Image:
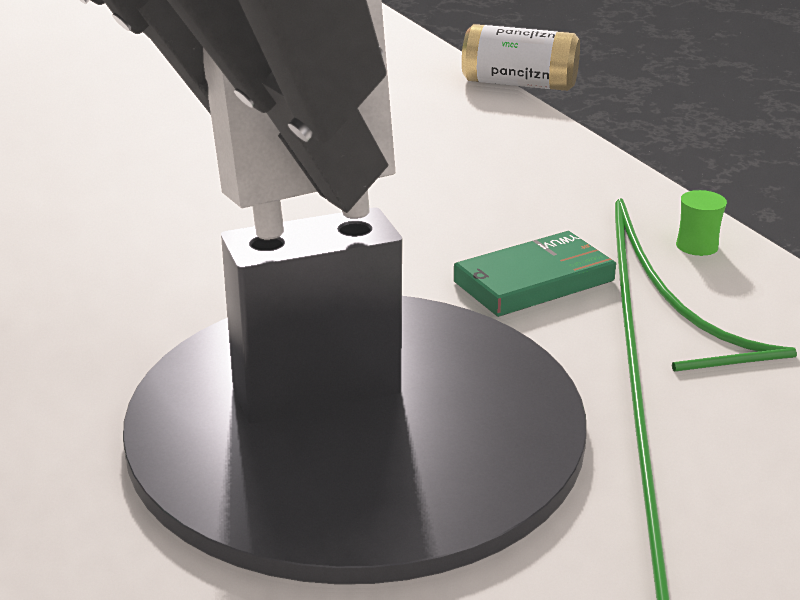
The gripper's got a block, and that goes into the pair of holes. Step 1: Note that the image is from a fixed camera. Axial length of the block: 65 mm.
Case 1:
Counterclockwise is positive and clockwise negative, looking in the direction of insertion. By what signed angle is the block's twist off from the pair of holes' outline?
+6°

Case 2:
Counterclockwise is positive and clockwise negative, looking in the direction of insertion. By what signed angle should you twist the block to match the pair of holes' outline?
-6°

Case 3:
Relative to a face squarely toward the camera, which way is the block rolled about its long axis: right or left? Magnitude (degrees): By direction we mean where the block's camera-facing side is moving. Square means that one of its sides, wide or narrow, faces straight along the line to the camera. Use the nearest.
right, 20°

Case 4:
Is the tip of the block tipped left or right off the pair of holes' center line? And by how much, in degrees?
right, 4°

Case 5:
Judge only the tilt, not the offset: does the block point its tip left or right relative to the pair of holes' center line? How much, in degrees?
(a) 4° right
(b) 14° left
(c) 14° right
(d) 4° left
a

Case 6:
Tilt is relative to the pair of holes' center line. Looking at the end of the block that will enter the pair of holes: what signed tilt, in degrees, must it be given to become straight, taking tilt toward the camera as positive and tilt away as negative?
-7°

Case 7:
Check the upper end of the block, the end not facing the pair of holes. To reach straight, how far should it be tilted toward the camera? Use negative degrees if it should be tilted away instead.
7°

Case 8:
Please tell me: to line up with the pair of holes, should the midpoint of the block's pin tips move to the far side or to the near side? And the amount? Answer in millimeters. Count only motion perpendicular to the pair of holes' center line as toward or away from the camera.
far side, 3 mm

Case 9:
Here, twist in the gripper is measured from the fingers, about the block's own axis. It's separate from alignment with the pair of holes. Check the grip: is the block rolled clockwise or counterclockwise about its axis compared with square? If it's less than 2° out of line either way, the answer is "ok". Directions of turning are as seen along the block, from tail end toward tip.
clockwise

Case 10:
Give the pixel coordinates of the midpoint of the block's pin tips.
(314, 225)

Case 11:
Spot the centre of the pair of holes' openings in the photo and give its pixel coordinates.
(311, 235)

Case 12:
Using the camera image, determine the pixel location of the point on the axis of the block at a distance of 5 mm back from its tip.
(311, 203)

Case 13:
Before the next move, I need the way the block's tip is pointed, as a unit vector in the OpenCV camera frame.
[0.08, 0.92, 0.39]

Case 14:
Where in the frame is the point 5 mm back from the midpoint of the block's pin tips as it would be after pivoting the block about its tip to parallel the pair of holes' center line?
(313, 204)

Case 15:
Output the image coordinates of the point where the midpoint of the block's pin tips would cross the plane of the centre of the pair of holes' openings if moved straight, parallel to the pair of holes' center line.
(314, 241)

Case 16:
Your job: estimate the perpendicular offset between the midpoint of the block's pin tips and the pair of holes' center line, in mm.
3 mm

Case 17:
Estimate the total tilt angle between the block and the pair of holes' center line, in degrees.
9°
